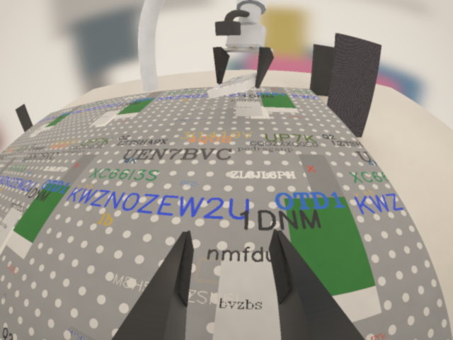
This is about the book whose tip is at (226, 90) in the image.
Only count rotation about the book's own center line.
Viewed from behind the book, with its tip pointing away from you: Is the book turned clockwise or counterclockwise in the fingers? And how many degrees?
clockwise, 16°

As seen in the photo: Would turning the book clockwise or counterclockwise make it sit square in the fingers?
clockwise

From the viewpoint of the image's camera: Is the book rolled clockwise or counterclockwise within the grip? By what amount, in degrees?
counterclockwise, 16°

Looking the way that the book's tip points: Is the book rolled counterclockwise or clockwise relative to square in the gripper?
clockwise
